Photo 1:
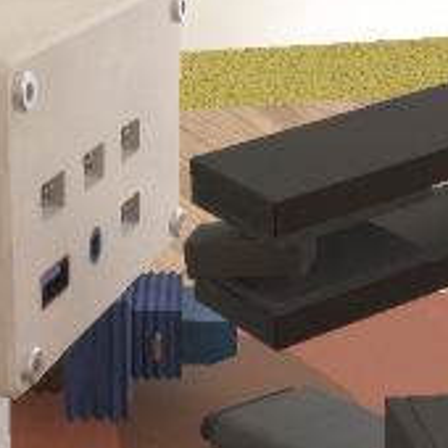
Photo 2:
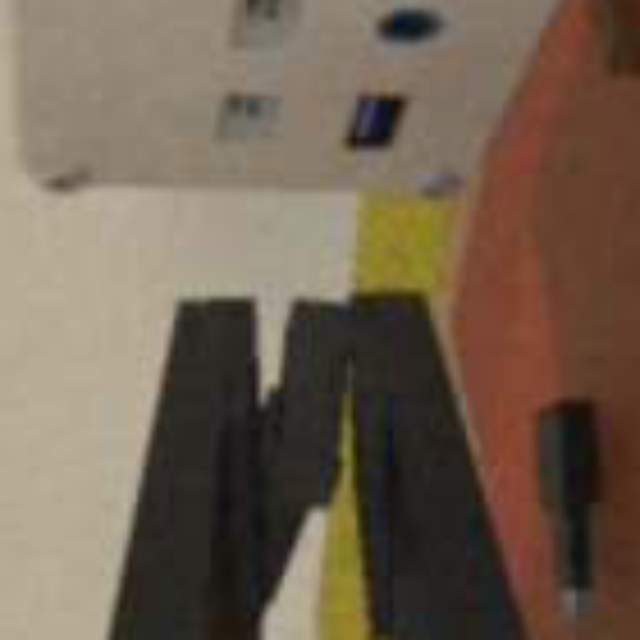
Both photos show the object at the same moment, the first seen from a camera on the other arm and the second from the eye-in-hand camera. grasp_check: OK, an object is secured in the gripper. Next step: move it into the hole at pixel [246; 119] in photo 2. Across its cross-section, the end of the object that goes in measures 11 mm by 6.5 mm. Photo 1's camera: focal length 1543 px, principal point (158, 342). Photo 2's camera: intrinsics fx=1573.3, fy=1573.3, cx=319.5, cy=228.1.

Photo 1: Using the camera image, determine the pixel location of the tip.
(193, 250)
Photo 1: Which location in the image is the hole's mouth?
(53, 197)
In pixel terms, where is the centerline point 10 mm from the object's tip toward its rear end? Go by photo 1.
(252, 248)
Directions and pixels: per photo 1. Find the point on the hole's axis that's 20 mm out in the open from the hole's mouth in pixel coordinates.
(168, 207)
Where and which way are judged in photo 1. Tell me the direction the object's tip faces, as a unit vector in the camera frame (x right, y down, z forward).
[-0.95, 0.02, 0.31]
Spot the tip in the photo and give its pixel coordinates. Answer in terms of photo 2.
(317, 319)
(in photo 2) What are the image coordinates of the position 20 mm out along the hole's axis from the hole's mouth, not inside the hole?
(250, 282)
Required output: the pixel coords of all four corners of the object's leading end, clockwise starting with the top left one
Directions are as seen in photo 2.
(292, 295), (354, 303), (341, 341), (283, 334)
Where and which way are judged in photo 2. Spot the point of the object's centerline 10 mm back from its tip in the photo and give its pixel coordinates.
(309, 407)
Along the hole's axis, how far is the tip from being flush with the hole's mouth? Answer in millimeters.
24.2 mm
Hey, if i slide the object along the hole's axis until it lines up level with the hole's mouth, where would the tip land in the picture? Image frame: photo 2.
(308, 120)
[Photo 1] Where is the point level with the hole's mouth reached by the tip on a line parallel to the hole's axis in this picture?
(54, 237)
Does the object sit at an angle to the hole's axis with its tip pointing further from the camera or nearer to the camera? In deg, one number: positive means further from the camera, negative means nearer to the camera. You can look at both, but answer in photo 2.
1
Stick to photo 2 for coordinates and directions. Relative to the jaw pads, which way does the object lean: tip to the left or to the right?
Right
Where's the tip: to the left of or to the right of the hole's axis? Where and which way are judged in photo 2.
Right
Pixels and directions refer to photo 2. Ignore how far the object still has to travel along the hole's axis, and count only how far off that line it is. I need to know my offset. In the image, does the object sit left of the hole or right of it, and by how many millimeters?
Right of it, 7.0 mm
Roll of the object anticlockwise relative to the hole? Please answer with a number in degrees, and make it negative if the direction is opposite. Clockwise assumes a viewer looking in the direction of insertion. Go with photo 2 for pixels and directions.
2
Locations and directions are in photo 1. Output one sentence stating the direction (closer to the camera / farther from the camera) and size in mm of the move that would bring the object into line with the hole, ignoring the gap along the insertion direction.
Move it 2.3 mm closer to the camera.
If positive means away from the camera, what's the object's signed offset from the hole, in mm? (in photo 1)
+2.3 mm
